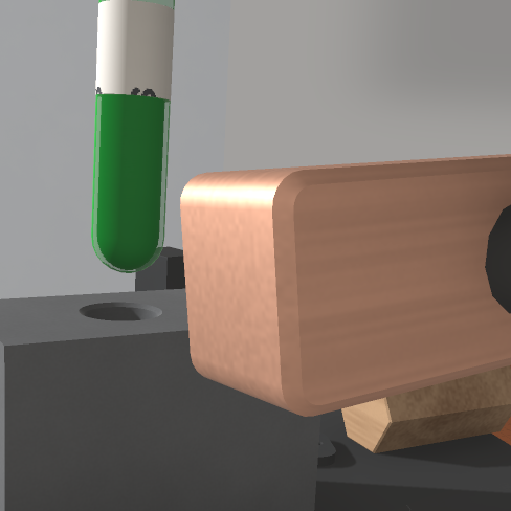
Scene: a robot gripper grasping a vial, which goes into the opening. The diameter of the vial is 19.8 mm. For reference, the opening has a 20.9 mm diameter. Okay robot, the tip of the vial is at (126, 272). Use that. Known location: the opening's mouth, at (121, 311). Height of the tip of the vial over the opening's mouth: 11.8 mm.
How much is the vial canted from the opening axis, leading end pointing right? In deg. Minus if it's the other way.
-1

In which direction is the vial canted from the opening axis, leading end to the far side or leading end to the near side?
near side

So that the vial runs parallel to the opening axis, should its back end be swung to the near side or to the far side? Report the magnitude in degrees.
4° to the near side

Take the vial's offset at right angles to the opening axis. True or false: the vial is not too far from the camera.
True

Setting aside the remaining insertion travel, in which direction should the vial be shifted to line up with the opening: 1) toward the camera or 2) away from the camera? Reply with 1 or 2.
2
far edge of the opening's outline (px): (121, 303)
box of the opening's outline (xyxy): [83, 303, 158, 320]
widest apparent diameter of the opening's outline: 75 px
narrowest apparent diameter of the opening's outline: 17 px
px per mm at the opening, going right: 3.6
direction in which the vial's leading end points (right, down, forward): [-0.06, 0.99, 0.11]
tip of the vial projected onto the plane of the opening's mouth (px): (125, 314)
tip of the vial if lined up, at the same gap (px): (122, 269)
